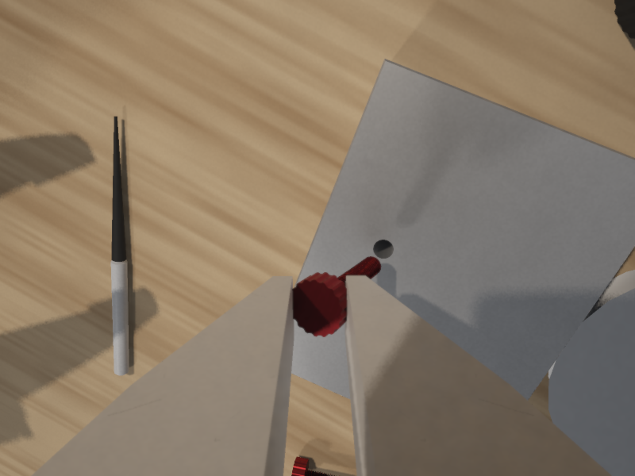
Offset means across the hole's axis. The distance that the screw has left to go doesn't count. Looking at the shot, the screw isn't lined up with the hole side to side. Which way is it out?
Left

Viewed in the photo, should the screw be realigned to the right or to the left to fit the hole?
Right

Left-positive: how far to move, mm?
-2 mm

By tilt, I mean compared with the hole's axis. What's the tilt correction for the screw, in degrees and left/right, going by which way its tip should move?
18° left

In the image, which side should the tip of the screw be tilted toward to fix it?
Left

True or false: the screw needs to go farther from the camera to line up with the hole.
False

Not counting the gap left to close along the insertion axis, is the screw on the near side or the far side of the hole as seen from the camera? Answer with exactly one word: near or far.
far
